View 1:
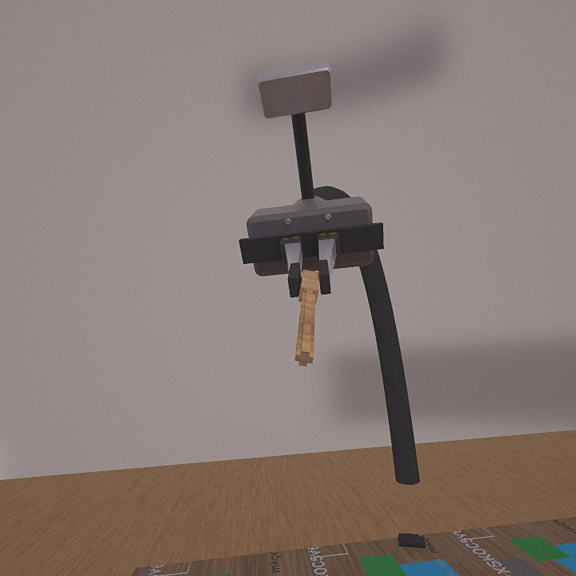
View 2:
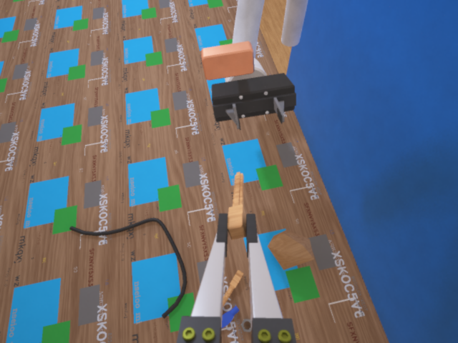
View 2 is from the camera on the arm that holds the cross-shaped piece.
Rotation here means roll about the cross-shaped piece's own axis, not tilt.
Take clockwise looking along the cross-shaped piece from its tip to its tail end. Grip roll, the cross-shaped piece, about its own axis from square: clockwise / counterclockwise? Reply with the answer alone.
Clockwise
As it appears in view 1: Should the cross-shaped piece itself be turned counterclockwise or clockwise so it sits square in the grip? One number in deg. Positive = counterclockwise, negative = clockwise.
17
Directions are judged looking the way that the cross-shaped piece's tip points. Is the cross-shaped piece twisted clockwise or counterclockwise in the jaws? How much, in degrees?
17° counterclockwise
